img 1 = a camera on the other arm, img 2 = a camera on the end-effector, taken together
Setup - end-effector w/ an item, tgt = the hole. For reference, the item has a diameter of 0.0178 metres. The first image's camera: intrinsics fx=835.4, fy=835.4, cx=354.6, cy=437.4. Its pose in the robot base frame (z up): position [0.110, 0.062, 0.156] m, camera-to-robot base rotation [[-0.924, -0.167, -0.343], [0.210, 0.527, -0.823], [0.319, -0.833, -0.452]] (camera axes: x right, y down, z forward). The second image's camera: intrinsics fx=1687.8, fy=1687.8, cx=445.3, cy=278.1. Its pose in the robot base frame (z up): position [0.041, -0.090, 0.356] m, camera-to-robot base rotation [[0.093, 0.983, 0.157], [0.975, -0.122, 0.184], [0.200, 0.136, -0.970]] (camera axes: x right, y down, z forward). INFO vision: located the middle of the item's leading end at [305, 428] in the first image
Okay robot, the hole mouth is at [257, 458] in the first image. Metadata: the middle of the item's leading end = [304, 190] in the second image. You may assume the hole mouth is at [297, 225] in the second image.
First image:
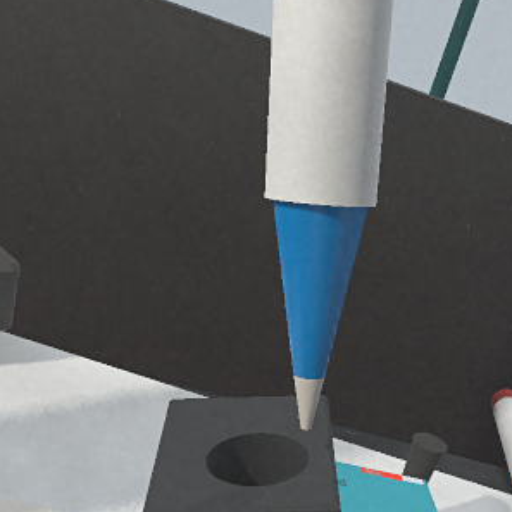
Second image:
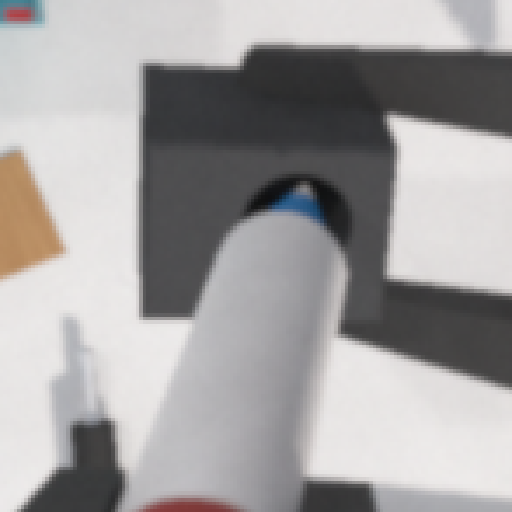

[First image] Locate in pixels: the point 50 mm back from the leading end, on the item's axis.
[325, 124]
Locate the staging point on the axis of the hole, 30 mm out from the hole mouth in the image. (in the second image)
[316, 307]
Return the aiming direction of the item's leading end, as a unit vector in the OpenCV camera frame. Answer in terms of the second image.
[0.01, -0.35, 0.94]
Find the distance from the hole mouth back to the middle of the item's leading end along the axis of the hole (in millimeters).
6 mm
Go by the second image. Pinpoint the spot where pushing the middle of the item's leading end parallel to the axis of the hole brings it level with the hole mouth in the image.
[301, 176]
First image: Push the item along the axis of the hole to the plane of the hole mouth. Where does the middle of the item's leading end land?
[306, 456]
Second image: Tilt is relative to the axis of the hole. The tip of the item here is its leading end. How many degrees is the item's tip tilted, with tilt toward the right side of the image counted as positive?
9°
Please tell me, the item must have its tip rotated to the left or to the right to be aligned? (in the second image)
To the left.
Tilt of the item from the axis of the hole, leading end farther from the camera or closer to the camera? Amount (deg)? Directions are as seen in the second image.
Farther, 8°
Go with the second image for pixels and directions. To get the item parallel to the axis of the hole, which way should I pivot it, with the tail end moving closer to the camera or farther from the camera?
Farther
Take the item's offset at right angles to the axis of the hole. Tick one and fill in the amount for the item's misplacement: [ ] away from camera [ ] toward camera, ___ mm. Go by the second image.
Toward camera, 8 mm
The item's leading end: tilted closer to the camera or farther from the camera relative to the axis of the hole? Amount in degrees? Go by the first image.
Closer, 11°
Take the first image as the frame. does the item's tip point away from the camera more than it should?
no
